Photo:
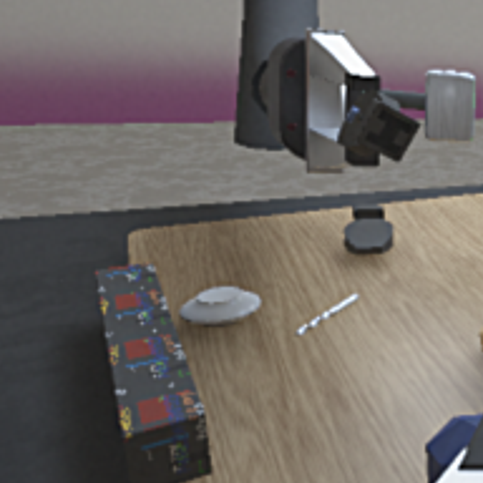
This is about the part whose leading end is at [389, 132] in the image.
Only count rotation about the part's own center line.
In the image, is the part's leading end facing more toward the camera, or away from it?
toward

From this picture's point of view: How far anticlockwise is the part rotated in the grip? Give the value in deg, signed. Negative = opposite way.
-27

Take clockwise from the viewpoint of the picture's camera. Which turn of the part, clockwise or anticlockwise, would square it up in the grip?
anticlockwise

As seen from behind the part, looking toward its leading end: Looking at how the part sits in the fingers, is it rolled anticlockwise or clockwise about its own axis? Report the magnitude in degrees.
27° anticlockwise
